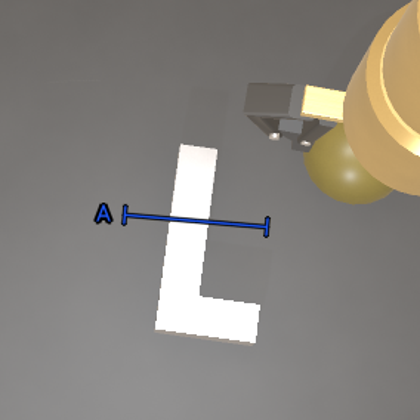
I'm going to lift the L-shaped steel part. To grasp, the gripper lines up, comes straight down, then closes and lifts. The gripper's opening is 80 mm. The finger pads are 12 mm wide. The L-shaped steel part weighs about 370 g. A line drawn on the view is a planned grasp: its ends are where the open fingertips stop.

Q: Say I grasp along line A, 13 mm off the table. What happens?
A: It's held firmly, and lifts cleanly.
